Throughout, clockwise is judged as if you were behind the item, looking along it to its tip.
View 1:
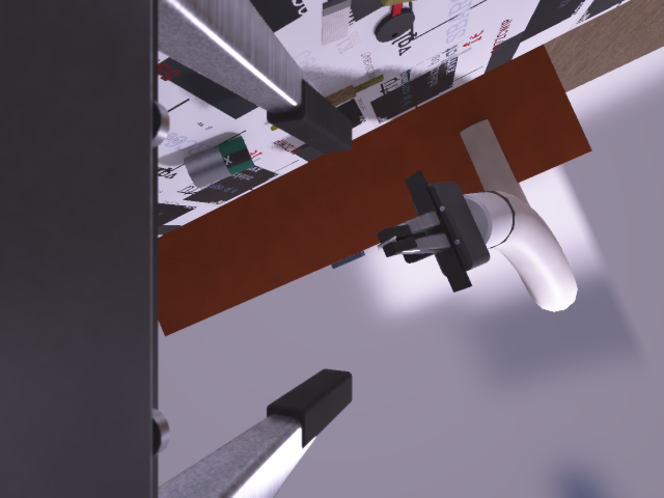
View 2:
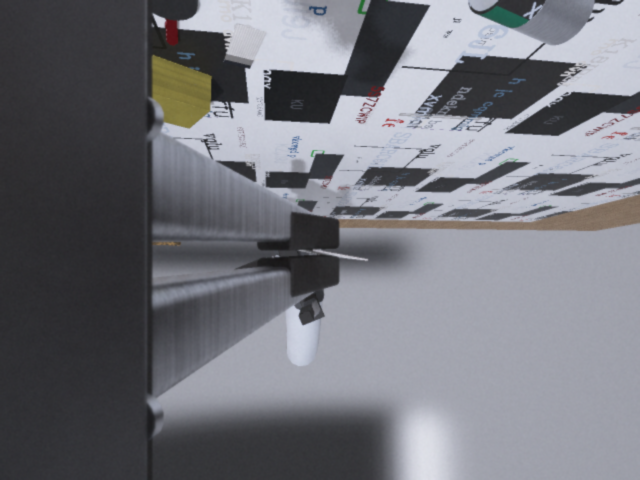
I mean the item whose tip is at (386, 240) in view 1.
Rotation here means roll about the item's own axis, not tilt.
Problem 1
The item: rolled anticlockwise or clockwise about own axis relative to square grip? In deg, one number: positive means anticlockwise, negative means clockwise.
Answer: -10
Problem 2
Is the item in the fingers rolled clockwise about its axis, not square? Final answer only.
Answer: Yes
